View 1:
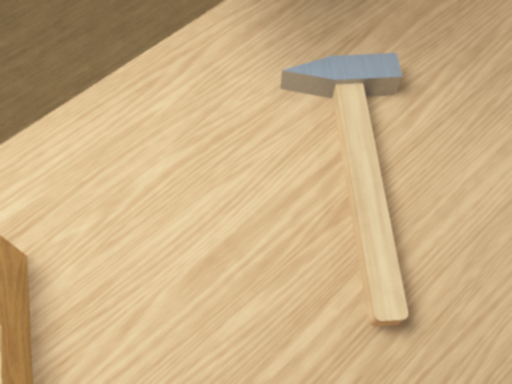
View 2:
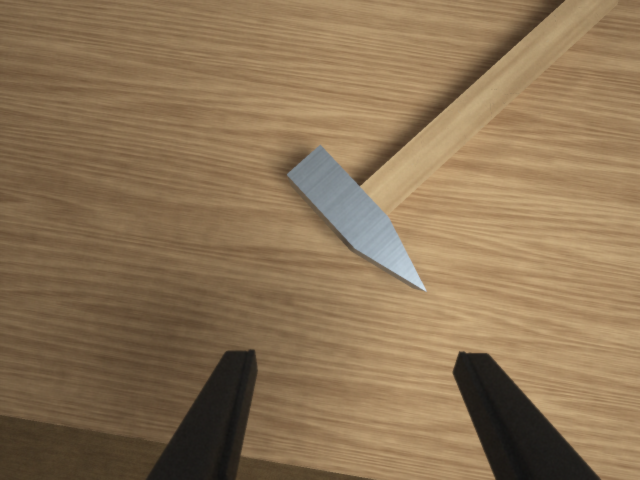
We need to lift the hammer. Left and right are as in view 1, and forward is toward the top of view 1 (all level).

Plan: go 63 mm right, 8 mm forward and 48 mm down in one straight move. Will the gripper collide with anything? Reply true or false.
false
